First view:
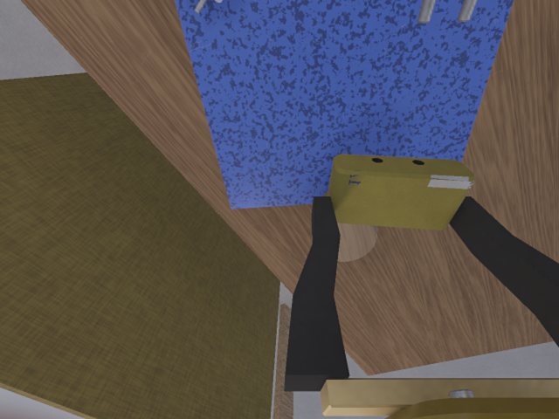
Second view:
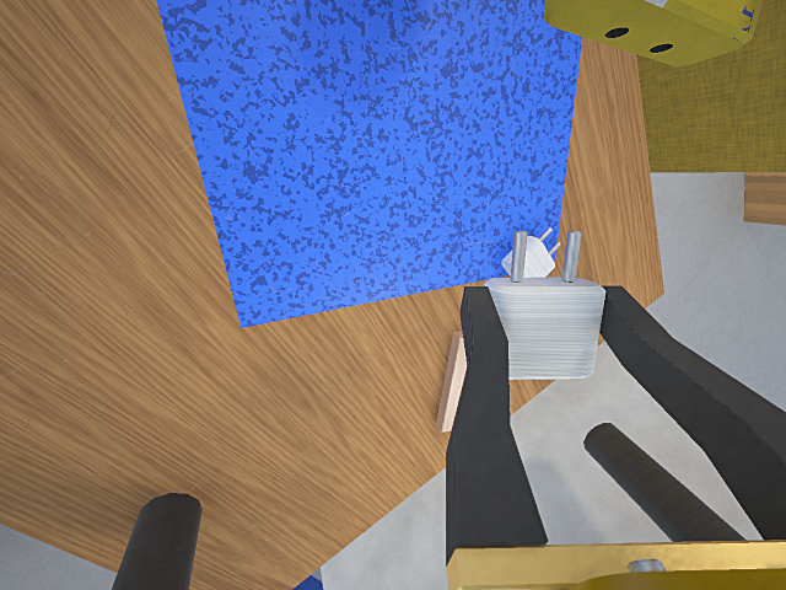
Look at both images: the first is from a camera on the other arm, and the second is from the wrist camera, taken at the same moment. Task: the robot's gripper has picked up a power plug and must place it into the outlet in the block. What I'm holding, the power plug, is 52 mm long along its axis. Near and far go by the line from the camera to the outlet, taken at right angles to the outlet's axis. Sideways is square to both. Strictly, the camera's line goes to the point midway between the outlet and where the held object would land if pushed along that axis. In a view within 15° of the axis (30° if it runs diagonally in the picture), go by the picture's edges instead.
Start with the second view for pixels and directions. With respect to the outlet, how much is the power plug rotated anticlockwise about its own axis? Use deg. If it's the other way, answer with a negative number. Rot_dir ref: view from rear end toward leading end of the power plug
22
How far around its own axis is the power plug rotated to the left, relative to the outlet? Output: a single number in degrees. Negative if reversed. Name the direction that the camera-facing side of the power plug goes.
22
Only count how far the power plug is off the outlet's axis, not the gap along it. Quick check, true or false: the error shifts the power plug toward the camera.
False
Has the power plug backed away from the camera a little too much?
Yes
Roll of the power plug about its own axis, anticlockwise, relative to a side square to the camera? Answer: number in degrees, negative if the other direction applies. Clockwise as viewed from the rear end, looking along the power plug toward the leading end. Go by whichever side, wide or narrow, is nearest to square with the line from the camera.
-26
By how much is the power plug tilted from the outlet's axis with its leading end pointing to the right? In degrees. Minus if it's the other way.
-1
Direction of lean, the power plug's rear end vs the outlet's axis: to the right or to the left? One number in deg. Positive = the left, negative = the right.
-1
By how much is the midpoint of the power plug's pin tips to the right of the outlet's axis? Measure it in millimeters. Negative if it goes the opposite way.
-17
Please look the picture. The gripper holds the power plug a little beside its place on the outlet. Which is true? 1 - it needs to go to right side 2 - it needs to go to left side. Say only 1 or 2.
1
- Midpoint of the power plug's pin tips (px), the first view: x=443, y=22
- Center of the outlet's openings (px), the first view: x=397, y=161
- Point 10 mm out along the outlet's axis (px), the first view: x=404, y=141
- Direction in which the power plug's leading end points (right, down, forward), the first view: [0.02, 0.77, 0.64]
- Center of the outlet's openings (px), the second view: x=639, y=40
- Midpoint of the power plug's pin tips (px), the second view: x=547, y=231
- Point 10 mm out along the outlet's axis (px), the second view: x=632, y=82
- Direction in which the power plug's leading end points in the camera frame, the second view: [0.00, -0.97, -0.24]
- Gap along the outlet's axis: 52 mm
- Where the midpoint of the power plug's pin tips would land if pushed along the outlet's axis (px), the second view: x=571, y=61
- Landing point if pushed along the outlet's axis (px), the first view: x=399, y=147
